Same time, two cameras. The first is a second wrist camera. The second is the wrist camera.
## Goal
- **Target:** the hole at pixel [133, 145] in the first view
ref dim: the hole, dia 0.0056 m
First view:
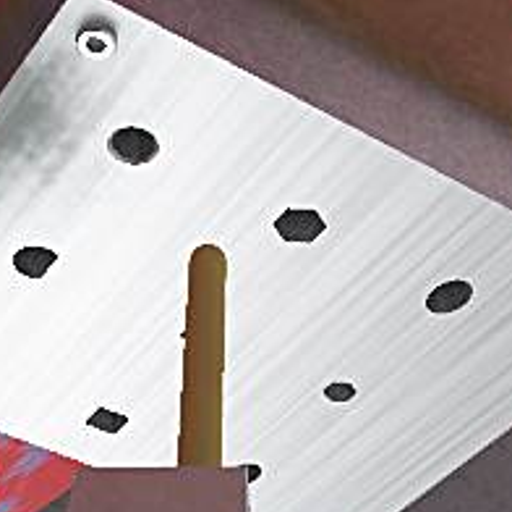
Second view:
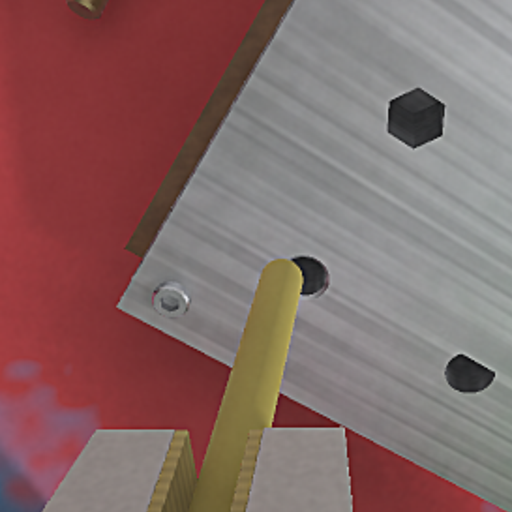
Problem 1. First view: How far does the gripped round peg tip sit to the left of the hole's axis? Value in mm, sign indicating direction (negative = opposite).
-10.4
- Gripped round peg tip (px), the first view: (208, 248)
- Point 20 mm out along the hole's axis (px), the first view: (114, 267)
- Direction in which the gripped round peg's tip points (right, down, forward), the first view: [-0.02, -0.62, 0.78]
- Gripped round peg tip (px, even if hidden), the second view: (284, 270)
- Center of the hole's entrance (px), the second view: (303, 278)
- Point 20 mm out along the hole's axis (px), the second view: (285, 368)
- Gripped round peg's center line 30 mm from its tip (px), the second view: (237, 450)
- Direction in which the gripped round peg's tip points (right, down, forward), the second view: [0.02, -0.51, 0.86]
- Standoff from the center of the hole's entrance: 16.8 mm
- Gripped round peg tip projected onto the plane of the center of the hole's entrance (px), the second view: (300, 203)
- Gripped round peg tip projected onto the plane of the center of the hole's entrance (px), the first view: (216, 148)
